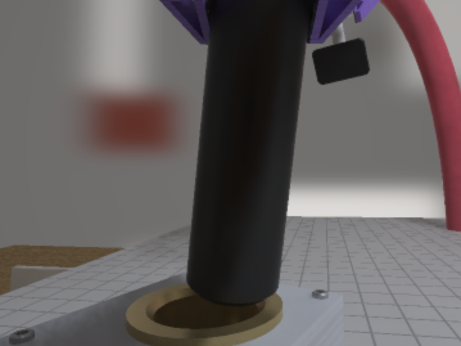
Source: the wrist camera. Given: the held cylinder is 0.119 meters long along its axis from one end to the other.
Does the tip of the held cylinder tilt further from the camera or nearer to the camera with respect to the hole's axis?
further
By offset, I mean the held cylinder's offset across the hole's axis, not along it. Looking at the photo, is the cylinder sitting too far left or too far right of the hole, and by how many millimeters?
Too far right, 7.0 mm
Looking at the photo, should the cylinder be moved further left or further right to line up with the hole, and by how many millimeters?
Further left, 7.0 mm
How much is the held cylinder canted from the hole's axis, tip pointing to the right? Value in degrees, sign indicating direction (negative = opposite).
-5
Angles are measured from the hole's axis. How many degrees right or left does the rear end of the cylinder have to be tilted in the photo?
5° left.
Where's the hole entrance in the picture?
(207, 303)
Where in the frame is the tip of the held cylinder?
(232, 285)
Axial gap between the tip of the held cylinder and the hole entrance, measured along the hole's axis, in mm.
4.4 mm
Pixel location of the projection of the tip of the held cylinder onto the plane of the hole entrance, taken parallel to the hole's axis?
(232, 301)
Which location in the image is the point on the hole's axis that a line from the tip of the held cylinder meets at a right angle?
(207, 287)
